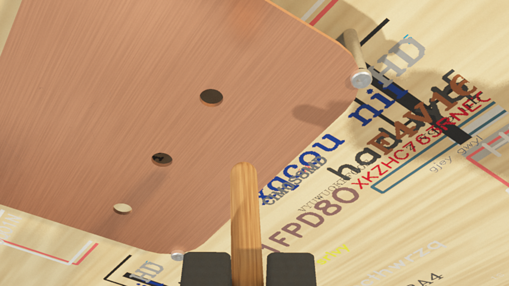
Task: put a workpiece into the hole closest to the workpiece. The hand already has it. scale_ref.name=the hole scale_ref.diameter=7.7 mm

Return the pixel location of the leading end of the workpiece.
(243, 165)

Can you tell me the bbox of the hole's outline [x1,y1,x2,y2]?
[199, 88, 223, 106]

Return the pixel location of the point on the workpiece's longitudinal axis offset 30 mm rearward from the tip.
(246, 259)

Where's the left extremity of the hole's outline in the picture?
(199, 97)

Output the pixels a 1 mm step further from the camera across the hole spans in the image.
2.3

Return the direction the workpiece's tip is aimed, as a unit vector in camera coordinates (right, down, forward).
[-0.04, -0.72, 0.69]

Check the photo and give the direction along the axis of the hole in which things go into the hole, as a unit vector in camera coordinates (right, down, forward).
[-0.02, -0.72, 0.70]

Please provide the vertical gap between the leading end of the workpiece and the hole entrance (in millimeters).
30.4 mm

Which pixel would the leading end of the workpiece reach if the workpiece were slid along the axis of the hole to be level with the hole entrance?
(243, 94)

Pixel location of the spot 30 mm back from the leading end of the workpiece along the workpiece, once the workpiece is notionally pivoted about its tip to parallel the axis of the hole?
(243, 259)

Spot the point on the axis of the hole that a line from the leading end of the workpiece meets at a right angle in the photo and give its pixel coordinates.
(206, 168)

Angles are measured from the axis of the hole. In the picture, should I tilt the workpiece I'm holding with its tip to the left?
No

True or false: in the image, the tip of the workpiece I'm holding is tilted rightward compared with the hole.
False

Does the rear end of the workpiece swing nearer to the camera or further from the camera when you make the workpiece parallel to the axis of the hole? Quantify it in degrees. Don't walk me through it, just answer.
Nearer, 0.6 degrees

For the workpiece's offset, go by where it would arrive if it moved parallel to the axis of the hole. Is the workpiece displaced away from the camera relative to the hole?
No

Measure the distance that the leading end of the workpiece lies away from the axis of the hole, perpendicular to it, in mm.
10.4 mm

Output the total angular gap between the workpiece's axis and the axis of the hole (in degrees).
1.7 degrees
